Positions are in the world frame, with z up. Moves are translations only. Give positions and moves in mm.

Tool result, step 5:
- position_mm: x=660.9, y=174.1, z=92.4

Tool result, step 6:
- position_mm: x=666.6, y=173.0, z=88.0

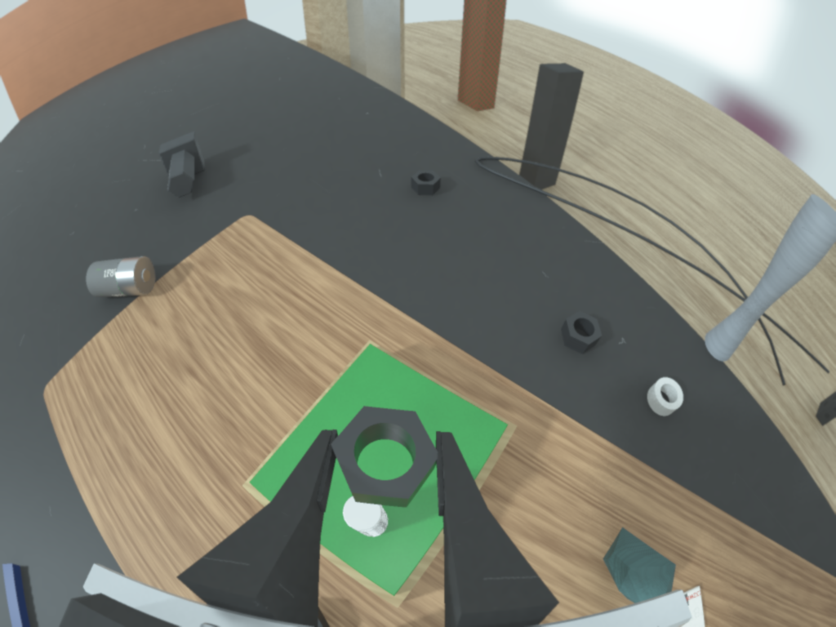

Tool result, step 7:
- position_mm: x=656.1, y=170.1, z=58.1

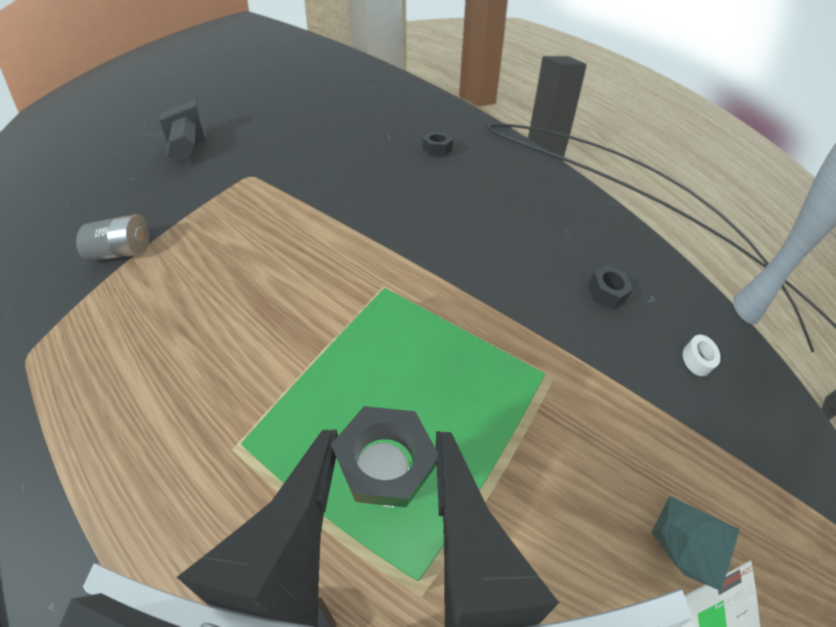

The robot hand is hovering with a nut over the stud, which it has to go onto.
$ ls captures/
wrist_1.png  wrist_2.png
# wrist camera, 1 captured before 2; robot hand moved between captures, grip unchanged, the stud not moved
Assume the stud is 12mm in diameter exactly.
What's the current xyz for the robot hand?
x=656.1, y=170.1, z=58.1
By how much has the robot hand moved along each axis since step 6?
x=-10.5, y=-2.9, z=-29.9
